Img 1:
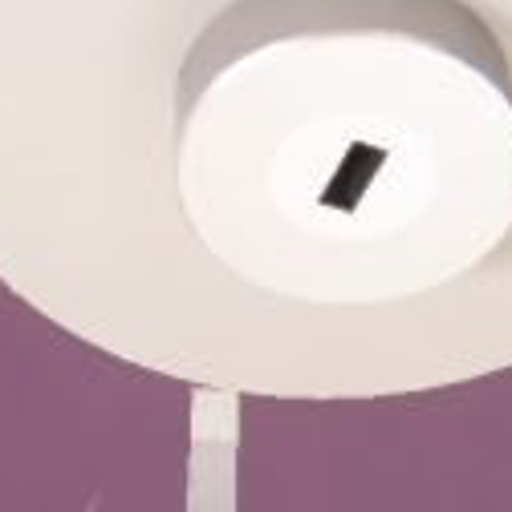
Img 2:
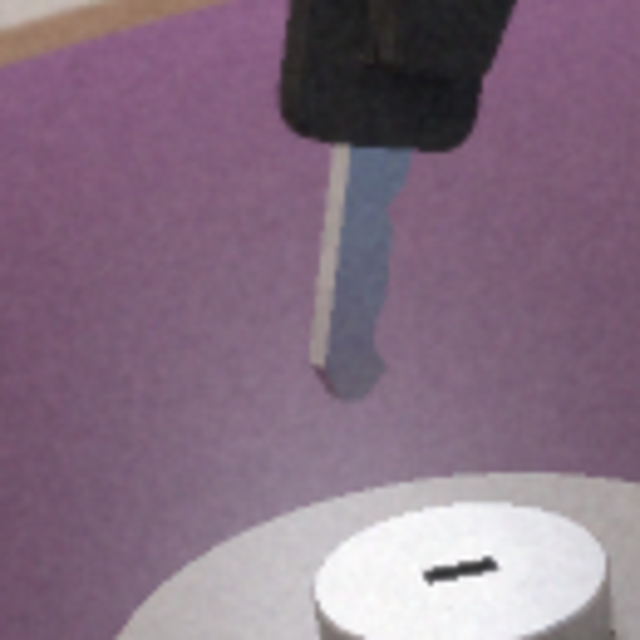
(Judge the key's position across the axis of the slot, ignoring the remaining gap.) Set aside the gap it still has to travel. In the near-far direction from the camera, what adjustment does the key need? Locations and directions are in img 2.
Move it nearer the camera.

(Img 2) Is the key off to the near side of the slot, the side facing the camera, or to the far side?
far

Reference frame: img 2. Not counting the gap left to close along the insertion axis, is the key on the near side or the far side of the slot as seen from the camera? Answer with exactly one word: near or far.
far

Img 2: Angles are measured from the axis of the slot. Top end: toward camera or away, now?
away

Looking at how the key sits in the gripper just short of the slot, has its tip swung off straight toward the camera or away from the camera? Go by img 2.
Its tip has swung 11° toward the camera.

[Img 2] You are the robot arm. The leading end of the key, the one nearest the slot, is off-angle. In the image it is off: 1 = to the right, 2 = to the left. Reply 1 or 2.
2

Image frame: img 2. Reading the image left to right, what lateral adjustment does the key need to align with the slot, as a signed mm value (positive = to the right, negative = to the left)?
+8 mm
